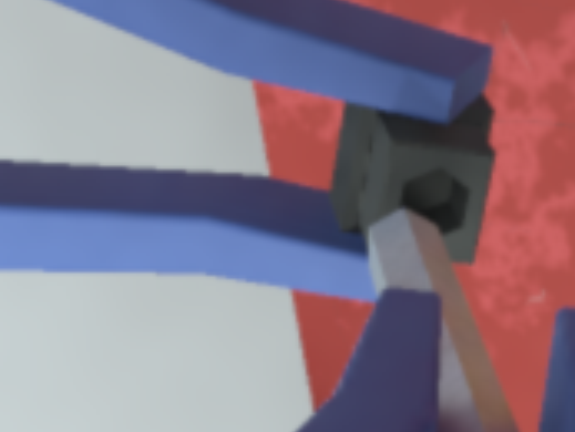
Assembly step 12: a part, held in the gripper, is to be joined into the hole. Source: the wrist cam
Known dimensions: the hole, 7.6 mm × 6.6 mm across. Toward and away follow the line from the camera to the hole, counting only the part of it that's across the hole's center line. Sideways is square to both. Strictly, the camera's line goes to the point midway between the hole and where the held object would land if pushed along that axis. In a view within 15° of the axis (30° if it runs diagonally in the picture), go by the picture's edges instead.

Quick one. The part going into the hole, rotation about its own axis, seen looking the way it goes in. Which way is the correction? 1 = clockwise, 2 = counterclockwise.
1
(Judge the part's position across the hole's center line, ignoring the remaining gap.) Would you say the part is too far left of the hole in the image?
Yes
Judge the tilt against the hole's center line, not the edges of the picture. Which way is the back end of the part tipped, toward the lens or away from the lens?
Toward the lens
